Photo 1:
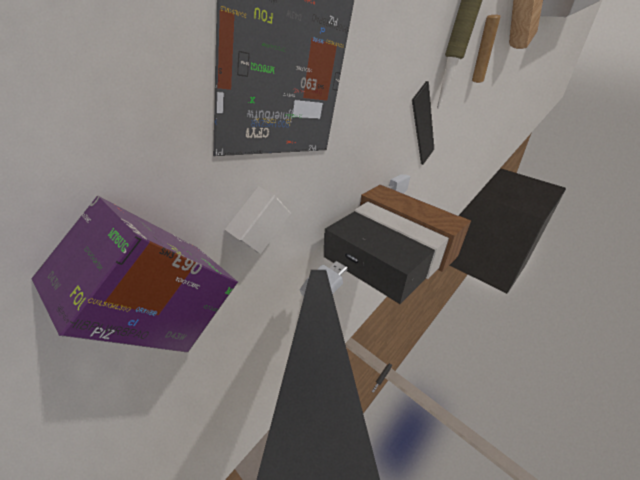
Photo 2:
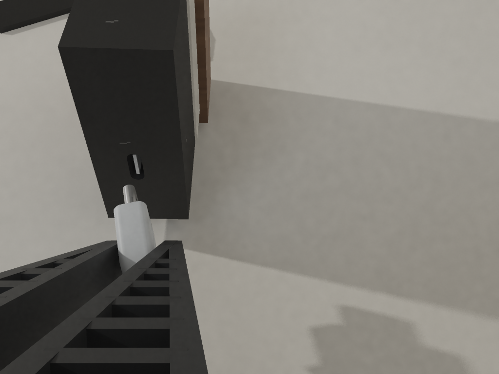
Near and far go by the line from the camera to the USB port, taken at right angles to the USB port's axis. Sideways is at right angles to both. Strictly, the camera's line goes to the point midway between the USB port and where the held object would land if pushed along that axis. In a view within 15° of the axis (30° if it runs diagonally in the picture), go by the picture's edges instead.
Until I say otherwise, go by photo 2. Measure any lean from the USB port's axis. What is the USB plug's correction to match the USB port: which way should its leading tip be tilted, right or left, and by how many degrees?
Right, 14 degrees

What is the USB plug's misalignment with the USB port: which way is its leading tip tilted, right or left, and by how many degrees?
Left, 14 degrees

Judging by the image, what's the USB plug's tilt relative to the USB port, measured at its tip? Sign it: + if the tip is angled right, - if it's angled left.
-14°
